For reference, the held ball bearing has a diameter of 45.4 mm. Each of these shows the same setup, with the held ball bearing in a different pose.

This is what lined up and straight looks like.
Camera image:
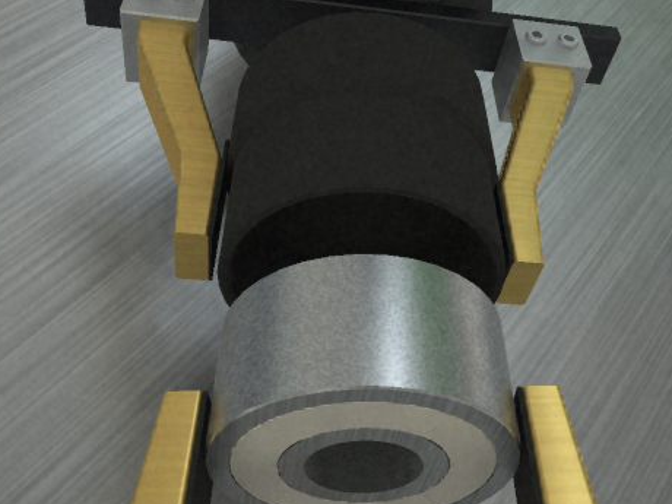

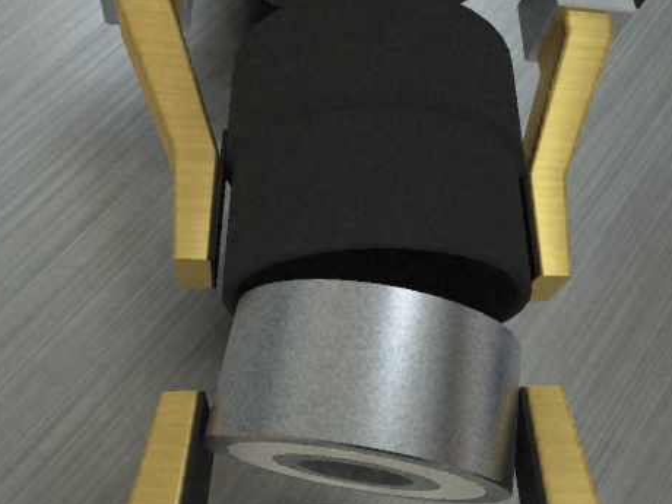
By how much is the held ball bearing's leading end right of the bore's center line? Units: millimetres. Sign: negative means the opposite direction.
0.0
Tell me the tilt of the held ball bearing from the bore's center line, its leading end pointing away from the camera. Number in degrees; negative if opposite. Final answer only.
0.0
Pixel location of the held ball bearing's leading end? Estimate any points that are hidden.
(377, 334)

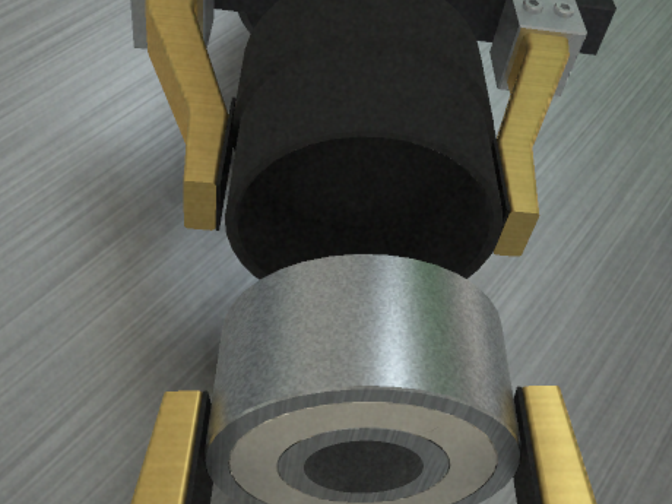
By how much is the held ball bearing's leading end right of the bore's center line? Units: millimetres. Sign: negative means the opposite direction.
-0.5
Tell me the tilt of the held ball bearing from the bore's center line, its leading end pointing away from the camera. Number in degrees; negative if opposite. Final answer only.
0.0
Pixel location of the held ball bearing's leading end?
(362, 341)

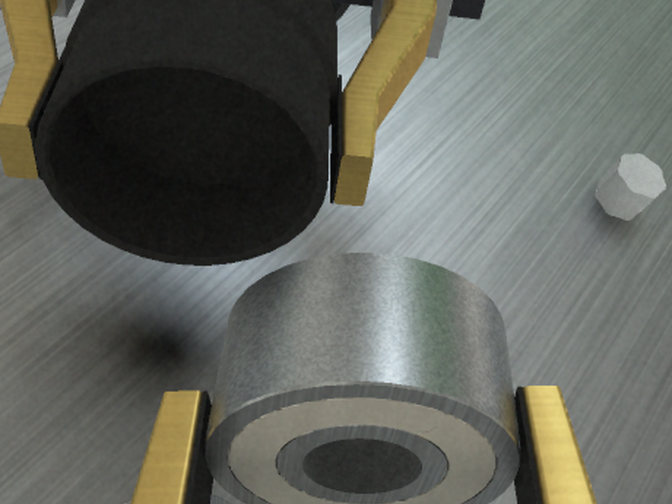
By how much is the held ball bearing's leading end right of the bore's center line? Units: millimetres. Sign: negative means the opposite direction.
+32.4
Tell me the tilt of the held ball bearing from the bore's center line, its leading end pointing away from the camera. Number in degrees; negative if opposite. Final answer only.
-0.5
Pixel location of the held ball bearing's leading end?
(366, 342)

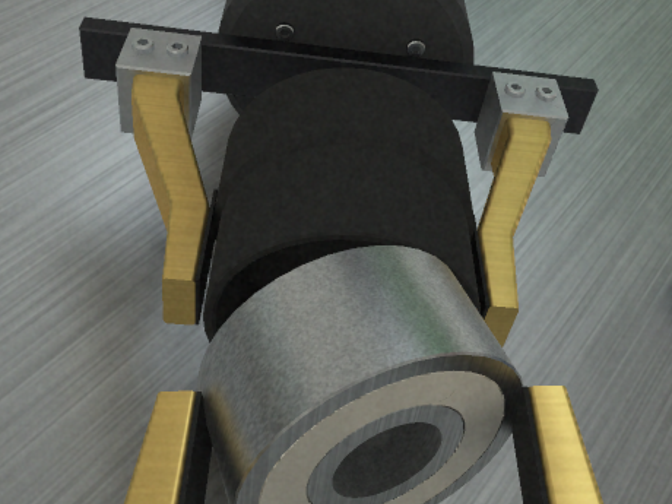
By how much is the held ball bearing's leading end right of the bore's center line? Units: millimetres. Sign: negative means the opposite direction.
-1.0
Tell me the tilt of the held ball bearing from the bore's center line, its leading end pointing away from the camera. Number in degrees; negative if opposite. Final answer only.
+1.7
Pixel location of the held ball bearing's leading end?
(336, 349)

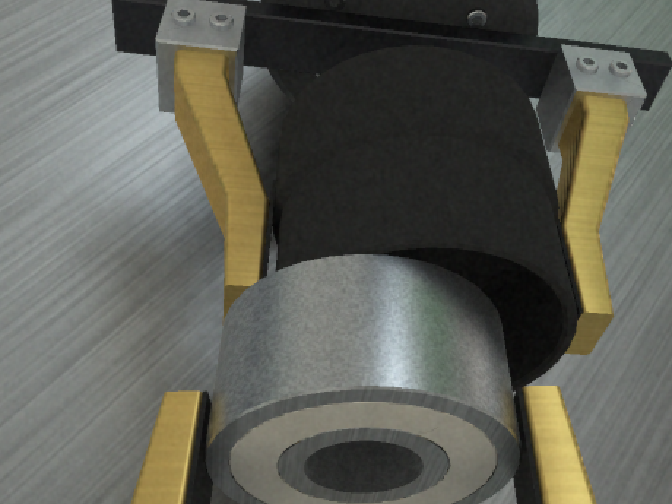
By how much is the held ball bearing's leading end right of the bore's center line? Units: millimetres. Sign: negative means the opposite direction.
-10.0
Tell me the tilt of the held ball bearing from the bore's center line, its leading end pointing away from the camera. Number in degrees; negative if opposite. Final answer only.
0.0
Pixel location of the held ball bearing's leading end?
(362, 341)

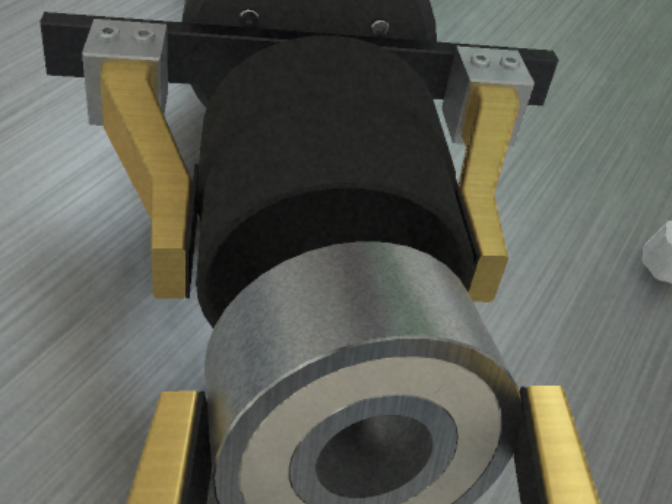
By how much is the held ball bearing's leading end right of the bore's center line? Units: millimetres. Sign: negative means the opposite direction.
0.0
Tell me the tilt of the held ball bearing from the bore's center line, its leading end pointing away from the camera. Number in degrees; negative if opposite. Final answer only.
+7.2
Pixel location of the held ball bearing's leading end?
(344, 353)
